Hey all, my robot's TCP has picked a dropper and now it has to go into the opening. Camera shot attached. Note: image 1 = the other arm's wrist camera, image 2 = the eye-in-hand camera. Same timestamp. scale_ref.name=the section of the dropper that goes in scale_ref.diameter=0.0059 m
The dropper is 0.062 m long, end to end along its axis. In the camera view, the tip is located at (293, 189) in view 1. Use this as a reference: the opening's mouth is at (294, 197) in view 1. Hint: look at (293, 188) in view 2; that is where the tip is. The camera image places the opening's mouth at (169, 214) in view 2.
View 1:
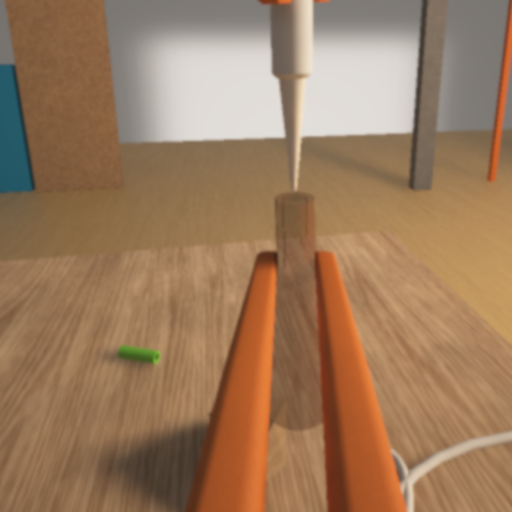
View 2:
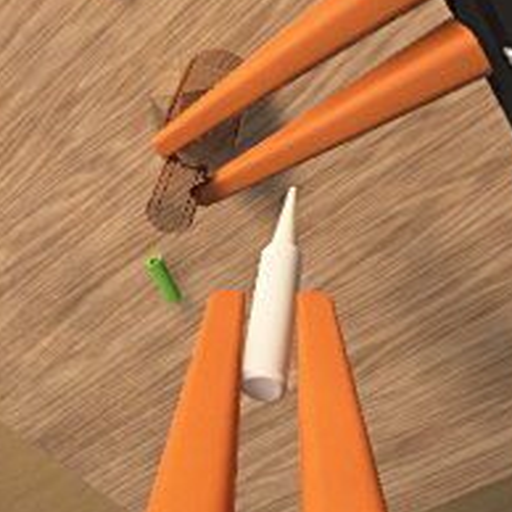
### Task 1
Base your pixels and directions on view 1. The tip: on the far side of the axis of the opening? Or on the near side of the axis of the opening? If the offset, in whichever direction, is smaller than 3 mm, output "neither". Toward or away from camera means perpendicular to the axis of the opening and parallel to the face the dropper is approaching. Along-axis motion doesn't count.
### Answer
Near side

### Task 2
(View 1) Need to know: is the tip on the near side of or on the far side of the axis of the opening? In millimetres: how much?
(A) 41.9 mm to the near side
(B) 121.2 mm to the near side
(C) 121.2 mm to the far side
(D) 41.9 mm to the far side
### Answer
A

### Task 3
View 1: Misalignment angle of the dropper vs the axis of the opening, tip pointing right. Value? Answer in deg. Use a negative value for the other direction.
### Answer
0
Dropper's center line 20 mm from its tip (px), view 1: (292, 102)
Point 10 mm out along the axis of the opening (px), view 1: (294, 168)
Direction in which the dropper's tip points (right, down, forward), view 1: [0.02, 0.96, 0.27]
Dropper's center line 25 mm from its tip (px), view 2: (282, 254)
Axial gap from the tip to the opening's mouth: 15.9 mm
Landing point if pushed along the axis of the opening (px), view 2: (298, 154)
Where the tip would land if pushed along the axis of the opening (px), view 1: (294, 252)

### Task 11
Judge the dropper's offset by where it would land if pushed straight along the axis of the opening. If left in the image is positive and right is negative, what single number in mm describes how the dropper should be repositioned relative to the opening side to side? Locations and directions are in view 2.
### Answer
+29.0 mm

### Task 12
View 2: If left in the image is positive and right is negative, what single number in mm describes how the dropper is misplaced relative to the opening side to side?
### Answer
-29.0 mm

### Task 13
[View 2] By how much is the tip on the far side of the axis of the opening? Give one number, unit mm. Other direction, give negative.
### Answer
-30.3

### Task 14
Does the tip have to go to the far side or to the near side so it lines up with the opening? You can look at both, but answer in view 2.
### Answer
Far side
